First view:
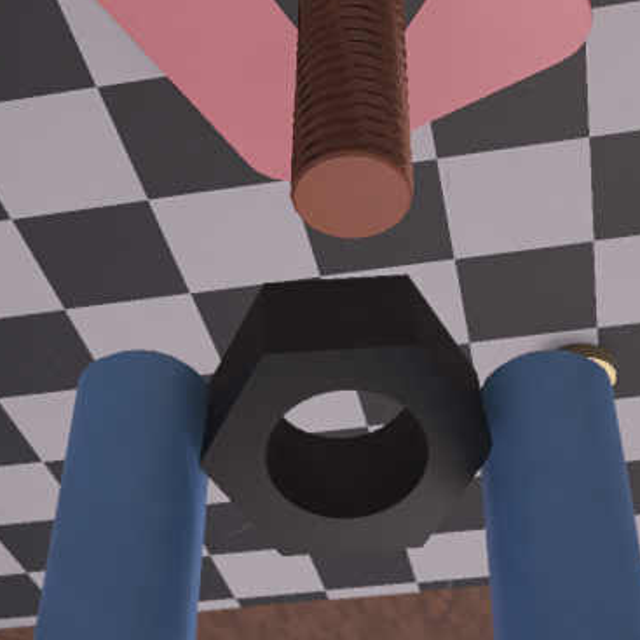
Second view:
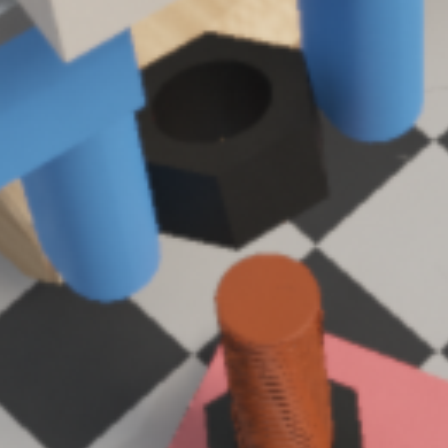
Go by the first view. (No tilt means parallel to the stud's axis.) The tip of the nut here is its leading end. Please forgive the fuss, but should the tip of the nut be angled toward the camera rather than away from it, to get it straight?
Yes
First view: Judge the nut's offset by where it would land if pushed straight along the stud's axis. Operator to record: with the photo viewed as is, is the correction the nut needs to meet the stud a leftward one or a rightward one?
Rightward
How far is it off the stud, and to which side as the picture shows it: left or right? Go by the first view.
1 mm to the left
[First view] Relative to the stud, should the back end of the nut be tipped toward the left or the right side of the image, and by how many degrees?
Toward the left side, 2.8 degrees
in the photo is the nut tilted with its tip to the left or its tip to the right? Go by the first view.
left
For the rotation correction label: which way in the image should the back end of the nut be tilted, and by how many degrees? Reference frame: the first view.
Left, 2.8°
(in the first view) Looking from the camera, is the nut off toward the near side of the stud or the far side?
Near side
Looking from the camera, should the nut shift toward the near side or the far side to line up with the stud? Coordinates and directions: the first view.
Far side
